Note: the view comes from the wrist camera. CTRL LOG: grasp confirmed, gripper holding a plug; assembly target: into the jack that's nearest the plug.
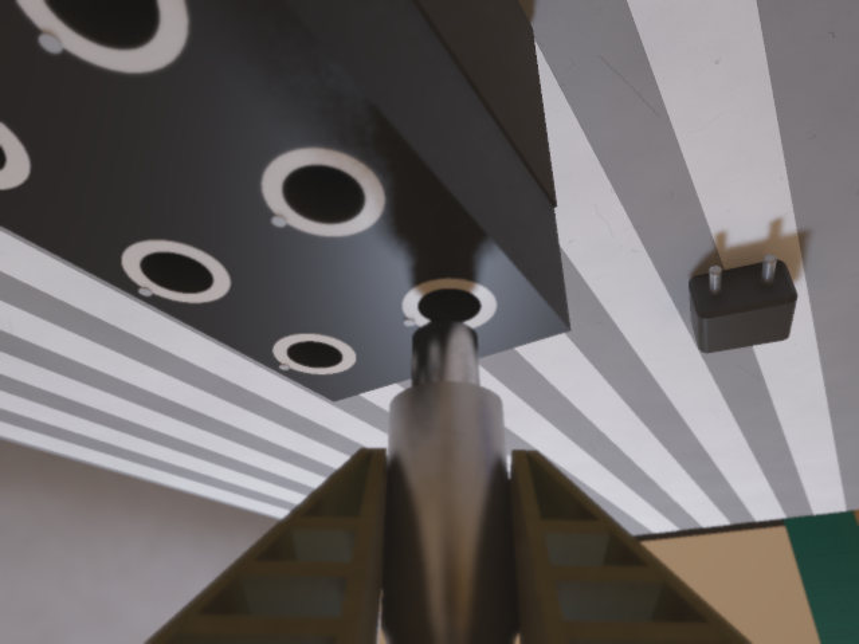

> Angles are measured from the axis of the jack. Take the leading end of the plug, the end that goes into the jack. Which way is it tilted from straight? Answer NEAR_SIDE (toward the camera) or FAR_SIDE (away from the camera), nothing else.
FAR_SIDE
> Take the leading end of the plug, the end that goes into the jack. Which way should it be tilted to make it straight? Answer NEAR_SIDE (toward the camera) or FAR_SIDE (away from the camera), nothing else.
NEAR_SIDE
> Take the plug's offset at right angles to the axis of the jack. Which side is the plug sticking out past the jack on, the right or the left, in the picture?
left
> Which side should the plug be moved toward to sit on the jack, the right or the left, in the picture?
right
